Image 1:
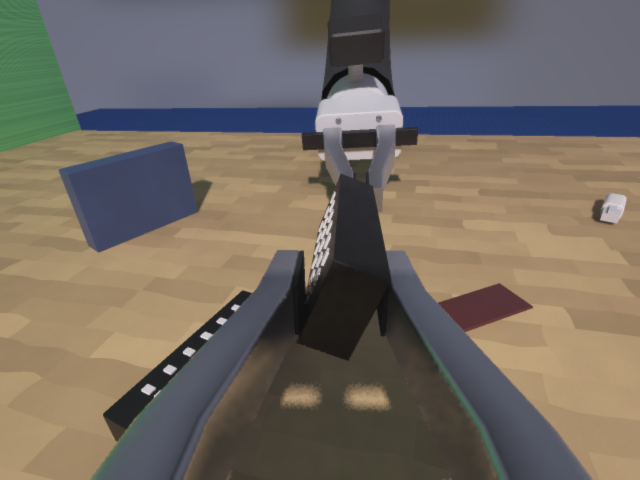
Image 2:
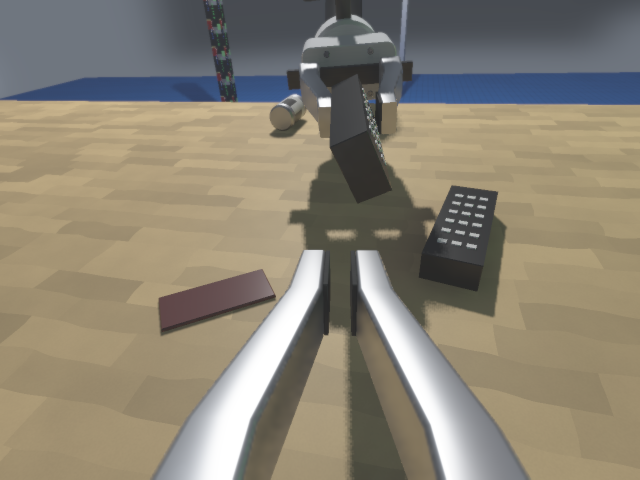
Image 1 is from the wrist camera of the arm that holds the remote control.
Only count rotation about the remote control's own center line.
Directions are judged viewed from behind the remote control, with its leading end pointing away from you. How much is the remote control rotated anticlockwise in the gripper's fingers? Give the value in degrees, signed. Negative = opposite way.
-22
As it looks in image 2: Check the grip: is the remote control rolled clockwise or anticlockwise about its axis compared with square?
anticlockwise
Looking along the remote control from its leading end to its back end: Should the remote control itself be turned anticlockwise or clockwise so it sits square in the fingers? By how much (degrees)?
clockwise, 22 degrees
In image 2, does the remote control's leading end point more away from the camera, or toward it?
toward
